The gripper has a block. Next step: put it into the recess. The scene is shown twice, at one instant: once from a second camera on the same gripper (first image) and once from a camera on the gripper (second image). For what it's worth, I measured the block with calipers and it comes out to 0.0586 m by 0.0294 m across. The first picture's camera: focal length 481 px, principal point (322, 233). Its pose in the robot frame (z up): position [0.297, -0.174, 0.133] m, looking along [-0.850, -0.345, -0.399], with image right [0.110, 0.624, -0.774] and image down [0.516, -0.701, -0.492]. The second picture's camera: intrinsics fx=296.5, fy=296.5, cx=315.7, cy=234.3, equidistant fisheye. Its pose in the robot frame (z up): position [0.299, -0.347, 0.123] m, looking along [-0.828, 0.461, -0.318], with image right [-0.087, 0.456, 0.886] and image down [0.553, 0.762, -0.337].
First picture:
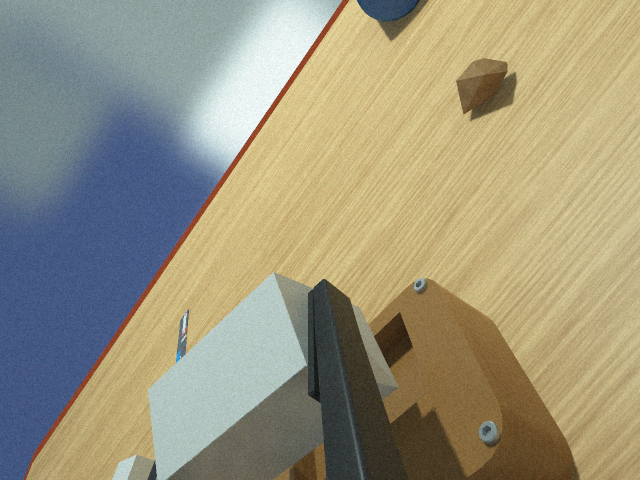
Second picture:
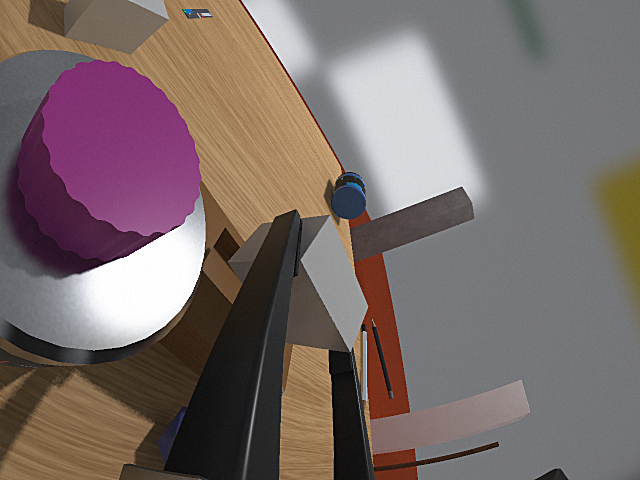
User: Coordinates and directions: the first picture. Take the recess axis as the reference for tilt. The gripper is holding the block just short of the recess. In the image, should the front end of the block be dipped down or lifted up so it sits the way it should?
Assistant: down

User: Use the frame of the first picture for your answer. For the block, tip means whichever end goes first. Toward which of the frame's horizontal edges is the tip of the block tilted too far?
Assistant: Toward the top edge

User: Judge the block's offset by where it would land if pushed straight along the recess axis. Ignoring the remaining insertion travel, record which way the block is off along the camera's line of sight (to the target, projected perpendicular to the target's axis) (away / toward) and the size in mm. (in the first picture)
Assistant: Toward, 3 mm

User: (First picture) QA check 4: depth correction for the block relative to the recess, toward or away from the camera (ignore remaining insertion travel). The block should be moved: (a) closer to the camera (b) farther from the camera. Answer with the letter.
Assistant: b

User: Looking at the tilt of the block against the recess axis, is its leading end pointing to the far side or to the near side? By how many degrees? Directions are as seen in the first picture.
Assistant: Far side, 18°

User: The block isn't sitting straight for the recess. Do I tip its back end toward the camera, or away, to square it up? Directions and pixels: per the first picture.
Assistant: Away

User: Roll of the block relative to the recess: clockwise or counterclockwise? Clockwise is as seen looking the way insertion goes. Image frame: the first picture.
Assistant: Clockwise

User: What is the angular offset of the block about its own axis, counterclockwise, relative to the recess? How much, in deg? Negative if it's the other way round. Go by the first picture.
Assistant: -2
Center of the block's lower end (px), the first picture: (312, 396)
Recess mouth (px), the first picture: (349, 405)
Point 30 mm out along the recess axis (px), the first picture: (279, 372)
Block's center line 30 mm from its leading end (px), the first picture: (243, 384)
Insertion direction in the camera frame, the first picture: [0.77, 0.49, 0.40]
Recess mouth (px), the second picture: (248, 289)
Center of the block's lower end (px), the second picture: (272, 286)
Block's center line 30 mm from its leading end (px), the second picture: (322, 288)
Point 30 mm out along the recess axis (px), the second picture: (295, 274)
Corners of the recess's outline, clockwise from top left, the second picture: (225, 227), (284, 304), (274, 348), (200, 267)
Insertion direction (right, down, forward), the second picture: [-0.89, 0.34, 0.32]
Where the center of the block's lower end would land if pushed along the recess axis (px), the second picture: (247, 294)
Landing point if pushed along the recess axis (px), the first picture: (351, 414)

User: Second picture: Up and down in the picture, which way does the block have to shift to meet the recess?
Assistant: Up

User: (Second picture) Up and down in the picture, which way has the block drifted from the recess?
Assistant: Down

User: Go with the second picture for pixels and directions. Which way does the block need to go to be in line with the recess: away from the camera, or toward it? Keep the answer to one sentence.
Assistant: It needs to go away from the camera.

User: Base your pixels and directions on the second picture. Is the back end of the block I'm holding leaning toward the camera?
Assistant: Yes.

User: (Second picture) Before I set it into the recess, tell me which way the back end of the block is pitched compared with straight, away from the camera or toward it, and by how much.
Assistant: Toward the camera by 13°
